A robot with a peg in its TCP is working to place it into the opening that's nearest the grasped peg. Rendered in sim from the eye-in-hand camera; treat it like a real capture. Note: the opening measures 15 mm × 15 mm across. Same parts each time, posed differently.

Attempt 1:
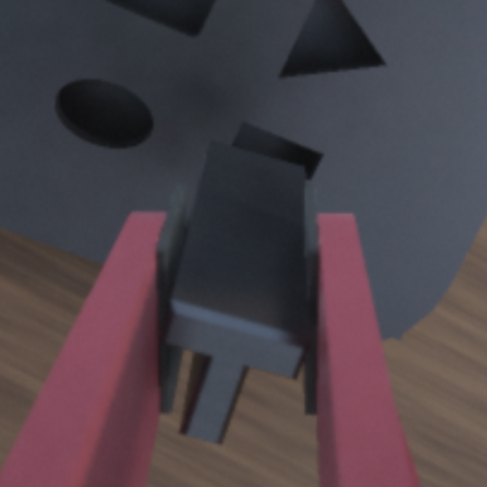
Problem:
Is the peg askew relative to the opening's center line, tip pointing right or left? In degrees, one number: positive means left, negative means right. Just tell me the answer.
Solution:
-7
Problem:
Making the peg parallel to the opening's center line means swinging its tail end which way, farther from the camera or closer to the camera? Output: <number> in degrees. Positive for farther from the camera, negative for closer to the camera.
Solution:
-1
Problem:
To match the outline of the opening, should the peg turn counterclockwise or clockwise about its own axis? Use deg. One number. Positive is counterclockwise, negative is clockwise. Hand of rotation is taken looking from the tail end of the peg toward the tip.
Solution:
-8
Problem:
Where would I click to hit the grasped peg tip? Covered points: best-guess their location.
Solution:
(243, 194)

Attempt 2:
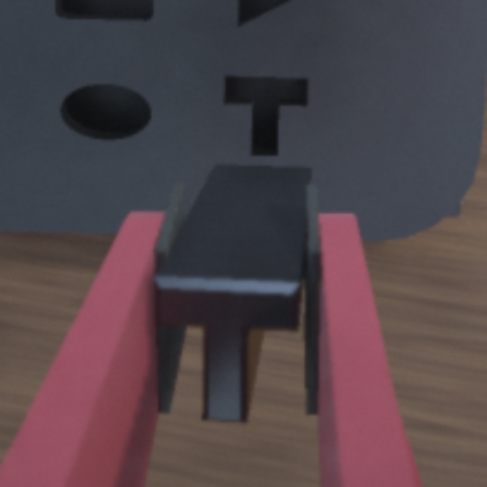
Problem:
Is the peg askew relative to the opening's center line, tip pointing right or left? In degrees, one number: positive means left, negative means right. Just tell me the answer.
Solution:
-4
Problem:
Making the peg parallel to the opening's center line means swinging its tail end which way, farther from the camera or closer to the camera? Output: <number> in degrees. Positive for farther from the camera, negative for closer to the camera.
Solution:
9
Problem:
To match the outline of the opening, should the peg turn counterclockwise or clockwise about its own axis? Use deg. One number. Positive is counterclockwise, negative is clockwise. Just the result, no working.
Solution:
-1
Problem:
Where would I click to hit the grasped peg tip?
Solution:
(263, 212)

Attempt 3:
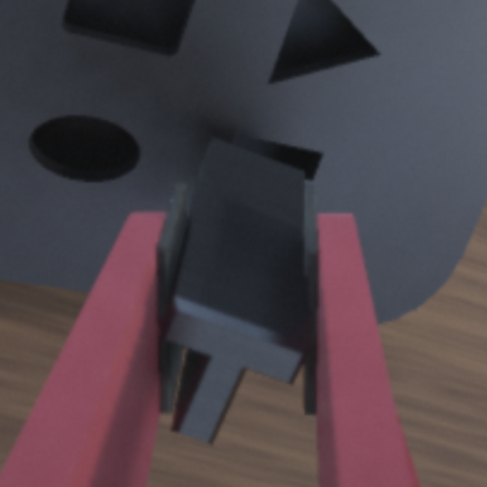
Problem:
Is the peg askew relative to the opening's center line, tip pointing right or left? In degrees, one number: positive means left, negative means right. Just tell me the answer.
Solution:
-11
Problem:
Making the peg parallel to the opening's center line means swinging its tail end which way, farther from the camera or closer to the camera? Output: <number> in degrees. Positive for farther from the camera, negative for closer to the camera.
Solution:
8
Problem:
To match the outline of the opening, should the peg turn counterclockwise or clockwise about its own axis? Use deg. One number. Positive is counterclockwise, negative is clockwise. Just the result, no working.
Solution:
3
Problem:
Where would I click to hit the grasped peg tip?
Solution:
(241, 194)

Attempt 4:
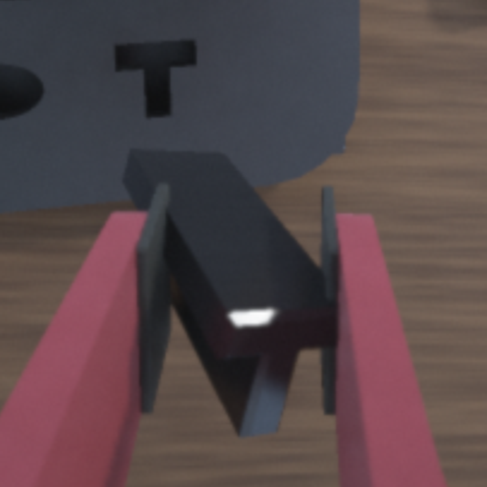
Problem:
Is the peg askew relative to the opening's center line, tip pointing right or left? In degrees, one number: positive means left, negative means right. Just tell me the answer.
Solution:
16
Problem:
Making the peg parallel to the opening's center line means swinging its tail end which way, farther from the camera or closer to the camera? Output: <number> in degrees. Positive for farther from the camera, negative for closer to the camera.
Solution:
-2
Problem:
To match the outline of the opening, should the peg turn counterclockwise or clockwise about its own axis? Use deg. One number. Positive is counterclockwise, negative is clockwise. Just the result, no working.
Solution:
16
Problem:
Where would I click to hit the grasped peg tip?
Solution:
(165, 195)

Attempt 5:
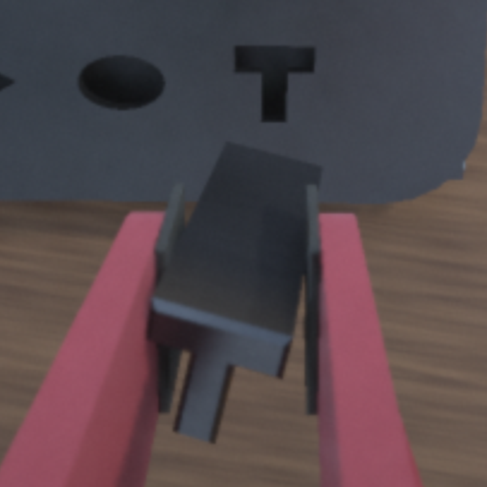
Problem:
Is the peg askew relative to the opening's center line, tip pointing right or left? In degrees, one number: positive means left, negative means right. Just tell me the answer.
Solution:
-7
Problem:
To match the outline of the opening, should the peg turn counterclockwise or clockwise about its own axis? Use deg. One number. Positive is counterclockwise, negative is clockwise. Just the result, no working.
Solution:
12
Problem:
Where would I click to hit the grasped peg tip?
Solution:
(264, 195)

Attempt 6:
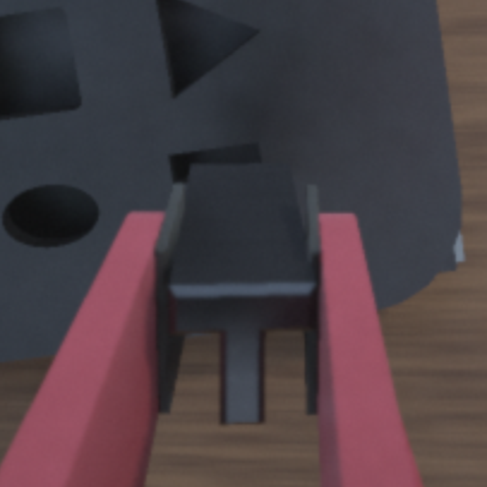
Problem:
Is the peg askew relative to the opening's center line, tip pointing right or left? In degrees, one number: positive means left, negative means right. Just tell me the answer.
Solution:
4
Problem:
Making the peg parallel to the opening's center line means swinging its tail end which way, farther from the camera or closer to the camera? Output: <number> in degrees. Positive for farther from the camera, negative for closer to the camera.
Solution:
3
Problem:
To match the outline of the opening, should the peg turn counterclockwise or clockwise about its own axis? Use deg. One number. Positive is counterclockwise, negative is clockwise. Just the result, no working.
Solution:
9
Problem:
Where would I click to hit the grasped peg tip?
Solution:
(240, 210)
